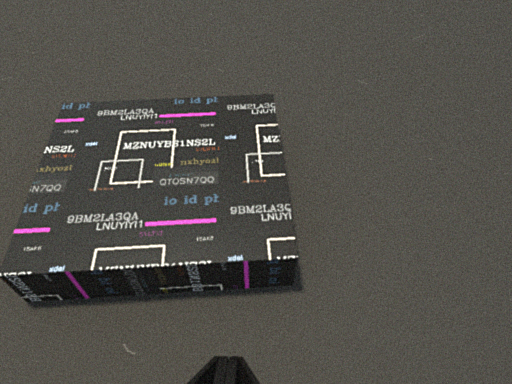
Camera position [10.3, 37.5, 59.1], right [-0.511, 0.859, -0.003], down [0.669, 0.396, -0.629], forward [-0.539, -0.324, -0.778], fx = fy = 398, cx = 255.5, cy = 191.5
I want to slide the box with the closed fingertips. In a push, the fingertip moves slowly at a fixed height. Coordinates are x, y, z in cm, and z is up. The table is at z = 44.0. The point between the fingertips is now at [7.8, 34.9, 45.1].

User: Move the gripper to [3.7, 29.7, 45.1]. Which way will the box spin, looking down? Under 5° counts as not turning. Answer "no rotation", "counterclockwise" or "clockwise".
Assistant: no rotation

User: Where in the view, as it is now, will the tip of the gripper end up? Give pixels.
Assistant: [178, 224]

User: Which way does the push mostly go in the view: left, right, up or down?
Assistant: up

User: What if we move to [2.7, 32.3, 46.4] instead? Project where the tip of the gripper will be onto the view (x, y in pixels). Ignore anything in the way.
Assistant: [242, 216]
